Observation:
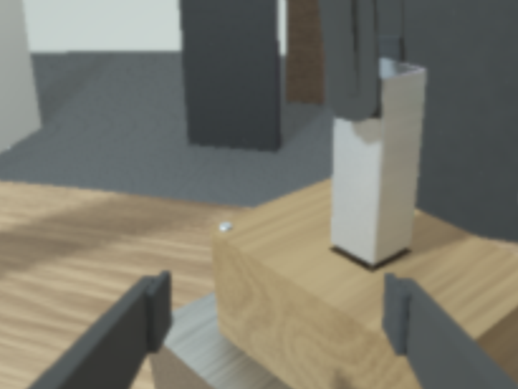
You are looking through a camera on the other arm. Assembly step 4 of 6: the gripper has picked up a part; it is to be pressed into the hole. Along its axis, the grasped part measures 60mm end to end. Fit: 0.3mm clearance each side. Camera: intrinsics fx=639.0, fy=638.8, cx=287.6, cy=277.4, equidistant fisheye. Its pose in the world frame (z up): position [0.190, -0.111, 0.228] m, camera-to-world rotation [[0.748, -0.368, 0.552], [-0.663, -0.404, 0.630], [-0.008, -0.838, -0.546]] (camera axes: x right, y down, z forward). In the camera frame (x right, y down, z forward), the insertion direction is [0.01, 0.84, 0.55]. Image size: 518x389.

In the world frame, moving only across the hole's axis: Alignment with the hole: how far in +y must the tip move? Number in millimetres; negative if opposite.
+0.1
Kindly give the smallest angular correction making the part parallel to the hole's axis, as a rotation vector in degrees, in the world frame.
[0, 0, 0]
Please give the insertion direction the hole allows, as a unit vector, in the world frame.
[0.00, 0.00, -1.00]
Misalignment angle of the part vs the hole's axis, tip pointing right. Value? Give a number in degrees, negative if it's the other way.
-0.1
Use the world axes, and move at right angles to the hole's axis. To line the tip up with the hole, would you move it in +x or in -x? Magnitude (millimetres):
0.0 mm
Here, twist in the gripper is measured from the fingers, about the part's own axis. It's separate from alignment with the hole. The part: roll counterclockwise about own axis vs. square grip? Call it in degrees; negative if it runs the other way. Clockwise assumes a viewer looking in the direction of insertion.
-26.2
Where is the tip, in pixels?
(371, 242)
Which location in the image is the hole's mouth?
(370, 250)
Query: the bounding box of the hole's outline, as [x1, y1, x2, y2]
[327, 229, 412, 273]
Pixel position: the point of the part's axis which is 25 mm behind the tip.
(375, 174)
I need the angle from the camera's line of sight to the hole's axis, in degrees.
59.6
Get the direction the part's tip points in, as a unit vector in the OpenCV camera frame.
[0.01, 0.84, 0.54]
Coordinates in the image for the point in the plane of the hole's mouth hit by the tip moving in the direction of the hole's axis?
(370, 250)
